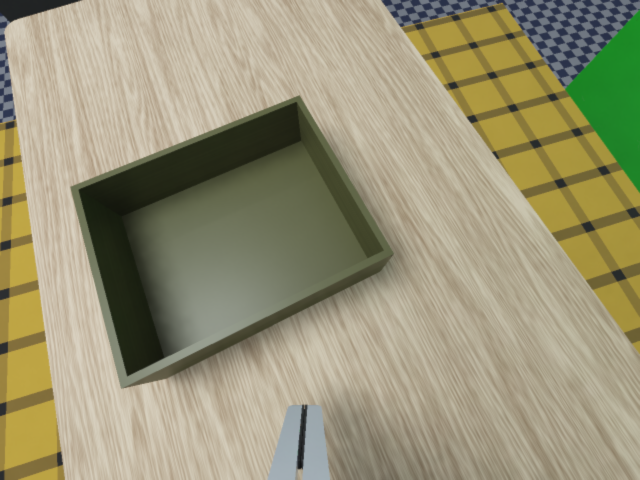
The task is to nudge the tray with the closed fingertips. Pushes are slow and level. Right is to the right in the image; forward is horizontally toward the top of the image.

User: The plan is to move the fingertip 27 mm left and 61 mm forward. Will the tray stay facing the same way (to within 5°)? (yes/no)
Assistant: yes

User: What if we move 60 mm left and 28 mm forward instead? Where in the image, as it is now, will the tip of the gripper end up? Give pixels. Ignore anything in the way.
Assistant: [188, 347]
